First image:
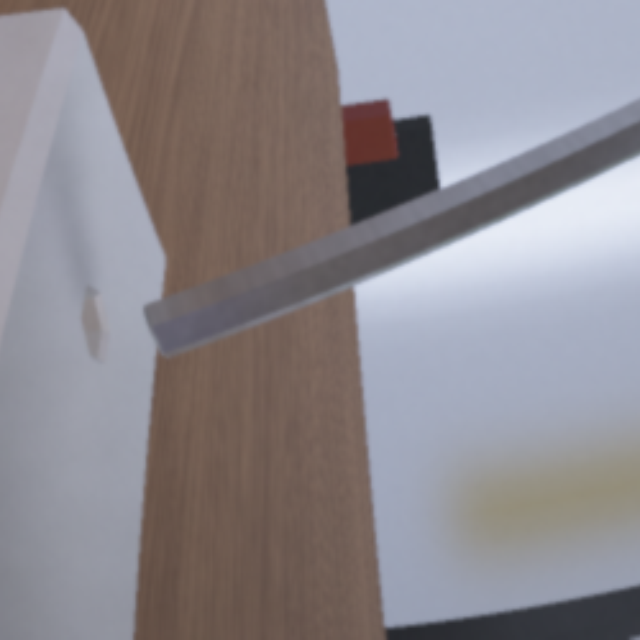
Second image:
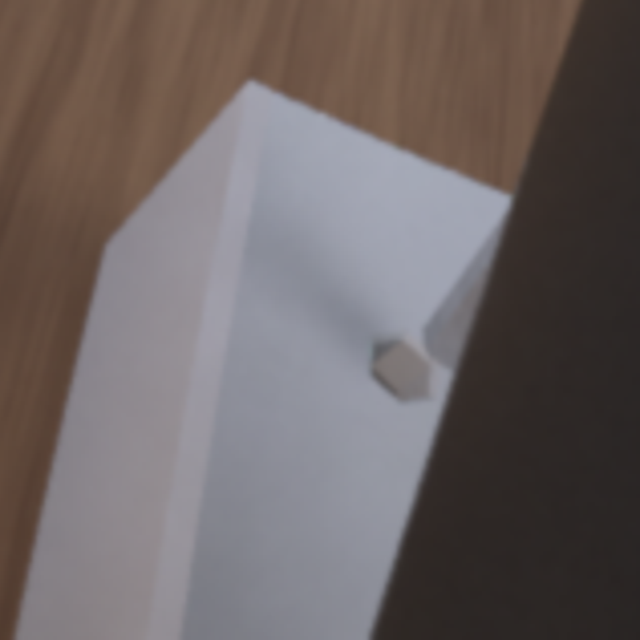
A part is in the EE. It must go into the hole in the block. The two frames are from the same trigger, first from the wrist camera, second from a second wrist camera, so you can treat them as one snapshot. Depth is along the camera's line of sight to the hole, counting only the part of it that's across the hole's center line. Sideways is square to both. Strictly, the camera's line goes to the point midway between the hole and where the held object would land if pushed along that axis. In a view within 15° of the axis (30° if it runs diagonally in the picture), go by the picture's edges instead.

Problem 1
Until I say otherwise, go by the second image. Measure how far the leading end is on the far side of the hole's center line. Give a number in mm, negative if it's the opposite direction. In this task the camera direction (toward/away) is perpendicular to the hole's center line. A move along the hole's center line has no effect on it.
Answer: 0
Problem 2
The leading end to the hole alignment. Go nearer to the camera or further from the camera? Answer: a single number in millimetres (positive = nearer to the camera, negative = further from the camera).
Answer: 0
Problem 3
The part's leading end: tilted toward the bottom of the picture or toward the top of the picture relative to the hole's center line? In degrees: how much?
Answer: Down, 13 deg
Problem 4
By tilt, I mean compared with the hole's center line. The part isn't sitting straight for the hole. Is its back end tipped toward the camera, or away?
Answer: Away
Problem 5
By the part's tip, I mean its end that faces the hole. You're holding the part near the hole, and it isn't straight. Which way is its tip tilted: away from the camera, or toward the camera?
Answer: toward
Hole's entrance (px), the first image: (95, 324)
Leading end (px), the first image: (152, 332)
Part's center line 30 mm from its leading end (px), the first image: (533, 177)
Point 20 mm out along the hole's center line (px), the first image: (380, 296)
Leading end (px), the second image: (447, 352)
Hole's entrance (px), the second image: (404, 367)
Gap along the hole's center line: 4 mm
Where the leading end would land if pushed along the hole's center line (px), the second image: (417, 375)
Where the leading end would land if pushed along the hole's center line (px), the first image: (100, 336)
